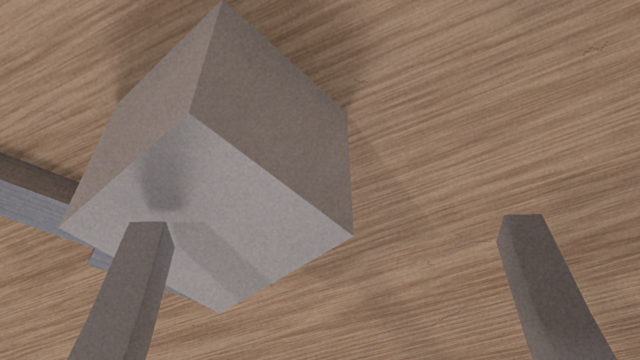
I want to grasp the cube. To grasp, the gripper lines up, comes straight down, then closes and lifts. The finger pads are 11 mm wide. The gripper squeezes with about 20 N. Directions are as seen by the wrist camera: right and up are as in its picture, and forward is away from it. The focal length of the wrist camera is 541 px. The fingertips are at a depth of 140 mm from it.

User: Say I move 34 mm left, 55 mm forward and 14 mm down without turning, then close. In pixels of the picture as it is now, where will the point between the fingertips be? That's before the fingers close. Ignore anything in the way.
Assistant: (235, 257)

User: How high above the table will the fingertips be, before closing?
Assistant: 39 mm

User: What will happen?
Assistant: It slips out as the fingers close.

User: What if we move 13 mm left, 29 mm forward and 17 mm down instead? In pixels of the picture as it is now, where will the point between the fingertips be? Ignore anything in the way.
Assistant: (290, 276)

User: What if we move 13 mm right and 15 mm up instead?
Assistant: (384, 174)

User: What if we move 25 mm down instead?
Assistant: (334, 329)

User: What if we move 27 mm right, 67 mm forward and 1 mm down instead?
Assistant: (401, 217)
